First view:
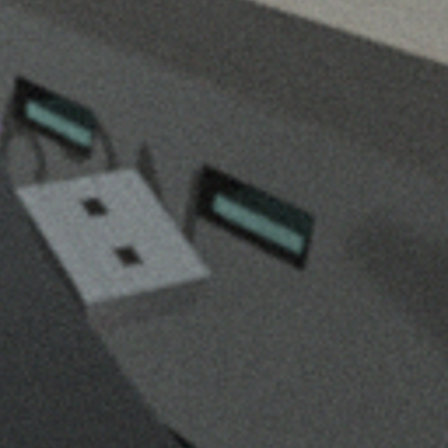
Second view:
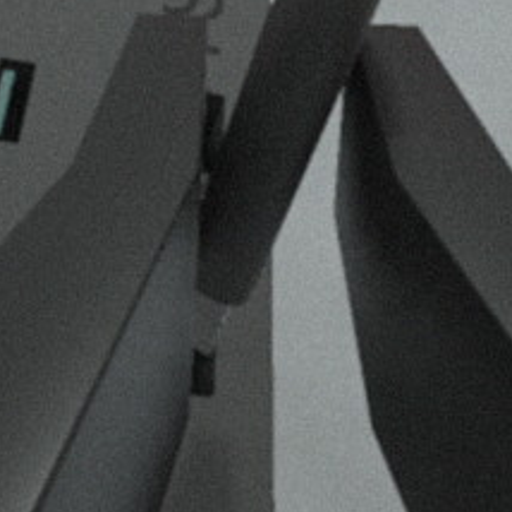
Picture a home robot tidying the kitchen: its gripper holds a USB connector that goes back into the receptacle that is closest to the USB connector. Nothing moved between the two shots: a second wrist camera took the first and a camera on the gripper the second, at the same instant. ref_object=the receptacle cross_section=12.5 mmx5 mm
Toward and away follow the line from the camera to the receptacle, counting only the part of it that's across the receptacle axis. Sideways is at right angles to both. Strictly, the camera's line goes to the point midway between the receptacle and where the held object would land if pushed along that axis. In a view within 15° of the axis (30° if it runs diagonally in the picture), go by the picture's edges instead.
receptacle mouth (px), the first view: (251, 215)
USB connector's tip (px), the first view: (163, 238)
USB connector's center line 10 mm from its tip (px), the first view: (53, 260)
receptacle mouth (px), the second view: (194, 335)
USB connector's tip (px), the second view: (212, 297)
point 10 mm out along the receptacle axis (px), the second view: (215, 294)
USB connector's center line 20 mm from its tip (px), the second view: (258, 180)
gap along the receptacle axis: 9.2 mm
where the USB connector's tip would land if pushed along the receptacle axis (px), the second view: (194, 334)
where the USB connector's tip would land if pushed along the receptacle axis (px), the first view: (250, 216)

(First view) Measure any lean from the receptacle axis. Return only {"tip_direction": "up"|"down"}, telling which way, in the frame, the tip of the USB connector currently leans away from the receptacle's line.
{"tip_direction": "down"}

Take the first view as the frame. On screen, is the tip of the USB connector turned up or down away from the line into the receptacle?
down

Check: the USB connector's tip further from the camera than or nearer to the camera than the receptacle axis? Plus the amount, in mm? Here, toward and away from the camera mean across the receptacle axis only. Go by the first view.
0.1 mm further

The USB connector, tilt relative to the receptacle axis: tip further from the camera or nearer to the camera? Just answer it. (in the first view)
nearer

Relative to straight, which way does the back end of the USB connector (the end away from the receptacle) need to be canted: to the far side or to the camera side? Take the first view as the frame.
Camera side

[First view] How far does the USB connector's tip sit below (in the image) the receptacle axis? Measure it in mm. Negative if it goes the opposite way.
0.0

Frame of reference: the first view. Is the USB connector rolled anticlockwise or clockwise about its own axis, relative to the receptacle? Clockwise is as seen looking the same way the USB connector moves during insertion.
clockwise

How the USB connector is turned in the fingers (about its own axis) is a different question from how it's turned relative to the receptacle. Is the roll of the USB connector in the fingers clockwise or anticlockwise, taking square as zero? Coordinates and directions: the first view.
clockwise
